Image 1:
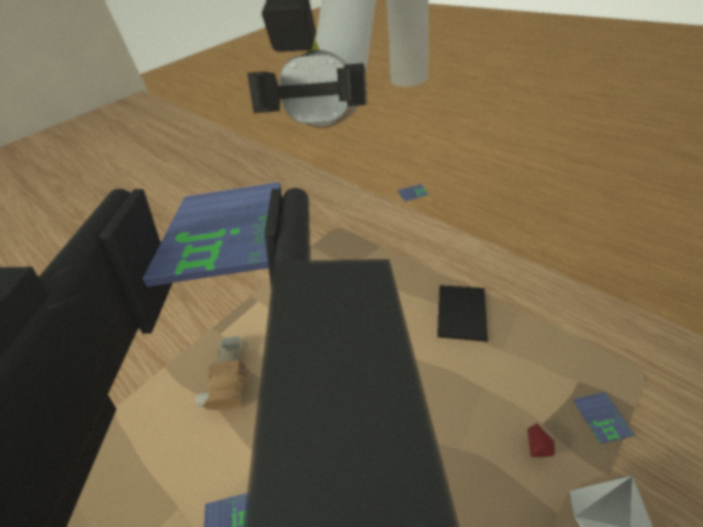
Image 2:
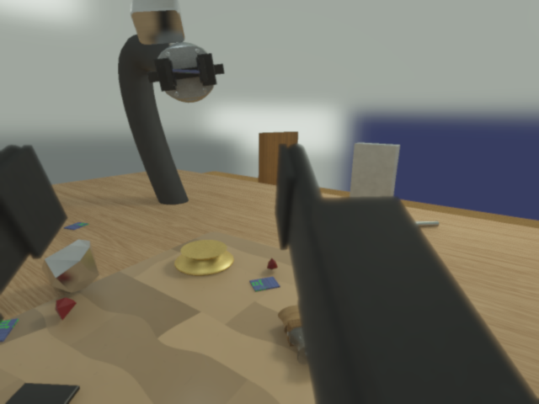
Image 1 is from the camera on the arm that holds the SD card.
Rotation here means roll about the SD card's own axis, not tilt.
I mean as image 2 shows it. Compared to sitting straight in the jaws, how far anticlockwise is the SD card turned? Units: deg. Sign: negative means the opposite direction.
-9
